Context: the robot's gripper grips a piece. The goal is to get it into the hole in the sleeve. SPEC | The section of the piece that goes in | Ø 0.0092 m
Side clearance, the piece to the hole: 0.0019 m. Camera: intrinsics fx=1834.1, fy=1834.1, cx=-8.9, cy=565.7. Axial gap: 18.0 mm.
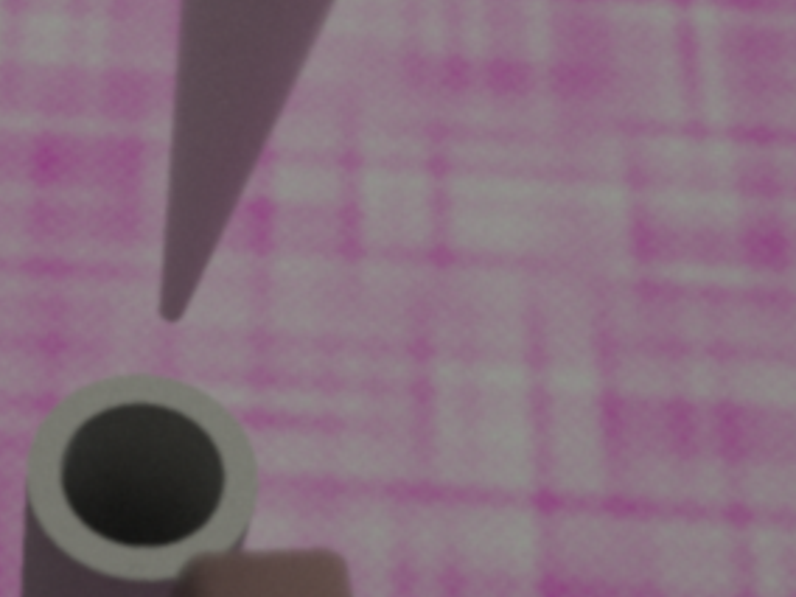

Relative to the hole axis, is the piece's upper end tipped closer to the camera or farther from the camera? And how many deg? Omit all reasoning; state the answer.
Closer, 7 degrees
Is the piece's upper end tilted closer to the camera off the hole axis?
Yes
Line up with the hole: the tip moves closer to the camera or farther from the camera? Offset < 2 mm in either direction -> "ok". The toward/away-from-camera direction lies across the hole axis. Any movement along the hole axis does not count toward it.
Closer
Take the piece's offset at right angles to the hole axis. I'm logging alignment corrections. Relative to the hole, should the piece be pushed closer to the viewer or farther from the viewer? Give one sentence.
It should be pushed closer to the viewer.
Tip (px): x=171, y=310
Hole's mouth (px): x=142, y=474
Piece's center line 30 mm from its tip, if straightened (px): x=222, y=9
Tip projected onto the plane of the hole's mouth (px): x=150, y=436
